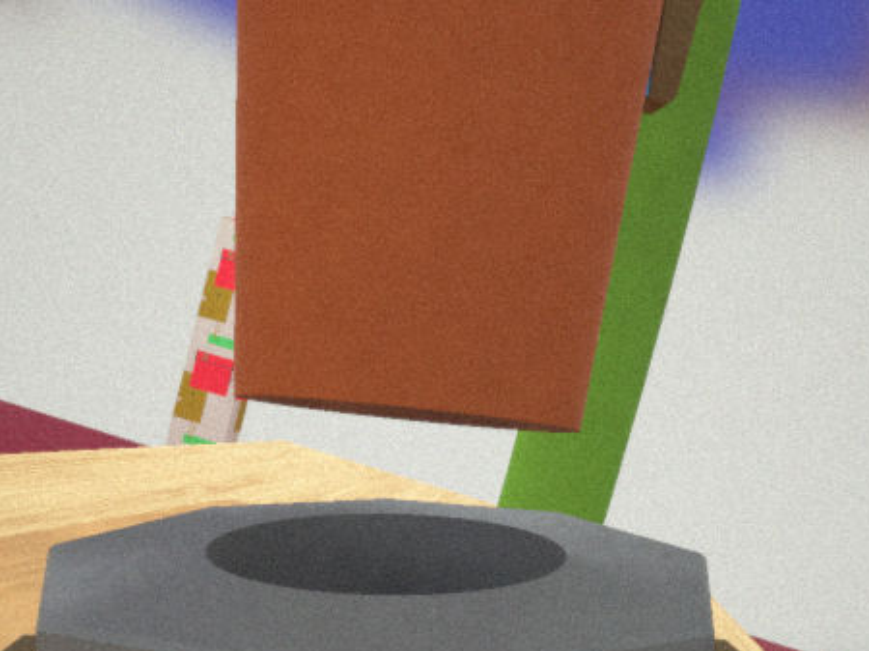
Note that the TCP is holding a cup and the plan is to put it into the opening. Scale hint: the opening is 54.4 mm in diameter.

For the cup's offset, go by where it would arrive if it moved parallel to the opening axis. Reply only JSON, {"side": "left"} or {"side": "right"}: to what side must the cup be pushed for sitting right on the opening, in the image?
{"side": "left"}
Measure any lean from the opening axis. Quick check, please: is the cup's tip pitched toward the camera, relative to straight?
Yes
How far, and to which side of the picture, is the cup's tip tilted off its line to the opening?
4.5° to the left
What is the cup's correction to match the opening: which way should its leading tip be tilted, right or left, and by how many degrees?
Right, 4.5 degrees
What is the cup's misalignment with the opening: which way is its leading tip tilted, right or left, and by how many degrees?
Left, 4.5 degrees
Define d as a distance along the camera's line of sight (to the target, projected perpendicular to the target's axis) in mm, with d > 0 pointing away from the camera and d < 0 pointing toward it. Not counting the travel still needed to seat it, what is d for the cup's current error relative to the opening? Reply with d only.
-3.2
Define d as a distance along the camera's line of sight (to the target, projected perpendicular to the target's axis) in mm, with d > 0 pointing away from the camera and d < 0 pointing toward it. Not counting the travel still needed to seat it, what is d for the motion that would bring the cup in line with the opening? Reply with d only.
3.2
